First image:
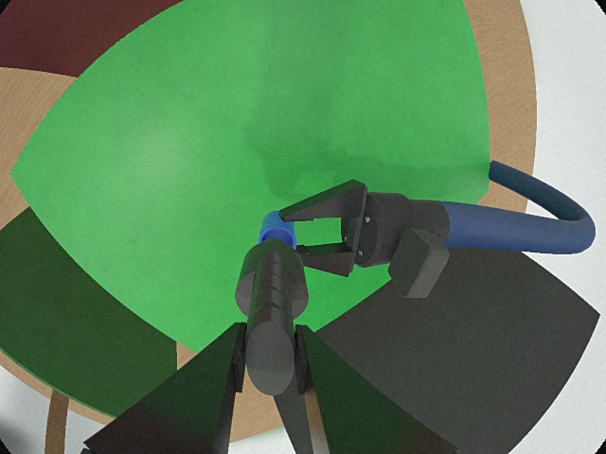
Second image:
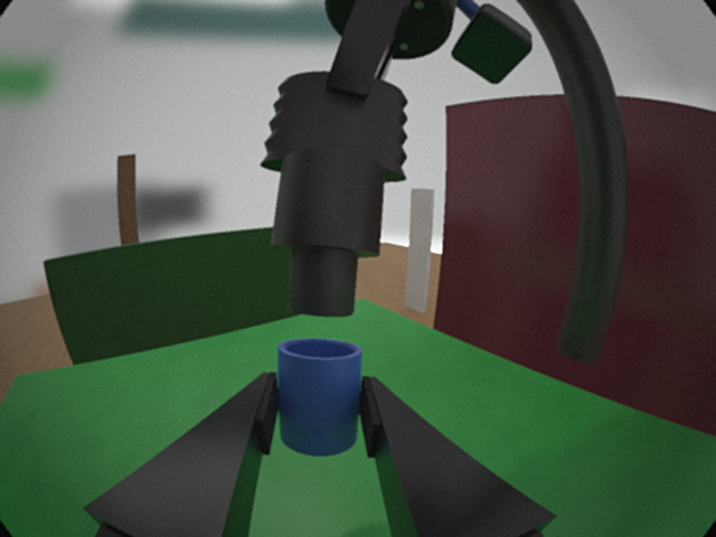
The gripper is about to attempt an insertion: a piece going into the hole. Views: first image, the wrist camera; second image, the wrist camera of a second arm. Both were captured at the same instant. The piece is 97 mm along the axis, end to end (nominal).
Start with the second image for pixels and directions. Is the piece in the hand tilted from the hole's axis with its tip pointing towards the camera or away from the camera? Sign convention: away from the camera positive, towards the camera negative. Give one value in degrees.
0.7
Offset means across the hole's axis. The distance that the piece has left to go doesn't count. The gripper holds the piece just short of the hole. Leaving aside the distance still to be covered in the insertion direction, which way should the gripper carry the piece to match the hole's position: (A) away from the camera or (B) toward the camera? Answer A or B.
B
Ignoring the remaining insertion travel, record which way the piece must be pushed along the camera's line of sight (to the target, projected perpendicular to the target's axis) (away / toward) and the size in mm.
Toward, 2 mm
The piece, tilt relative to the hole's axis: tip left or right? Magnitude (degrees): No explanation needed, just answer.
Left, 1.3°
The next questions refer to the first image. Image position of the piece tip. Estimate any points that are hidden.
(273, 252)
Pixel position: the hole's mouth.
(277, 244)
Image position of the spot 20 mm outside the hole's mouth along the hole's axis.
(276, 257)
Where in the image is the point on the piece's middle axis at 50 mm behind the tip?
(271, 295)
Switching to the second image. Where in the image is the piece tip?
(320, 312)
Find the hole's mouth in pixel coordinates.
(320, 347)
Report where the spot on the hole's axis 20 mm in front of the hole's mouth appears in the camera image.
(322, 292)
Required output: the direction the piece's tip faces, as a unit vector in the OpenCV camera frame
[-0.08, 1.00, -0.04]
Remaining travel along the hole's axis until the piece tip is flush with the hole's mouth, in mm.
13 mm
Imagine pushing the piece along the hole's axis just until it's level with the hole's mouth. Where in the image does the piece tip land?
(319, 345)
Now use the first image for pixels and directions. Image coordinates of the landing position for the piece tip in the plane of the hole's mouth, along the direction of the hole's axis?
(274, 244)
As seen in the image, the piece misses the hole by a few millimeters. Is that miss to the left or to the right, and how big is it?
To the left, 2 mm
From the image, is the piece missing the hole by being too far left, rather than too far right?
Yes
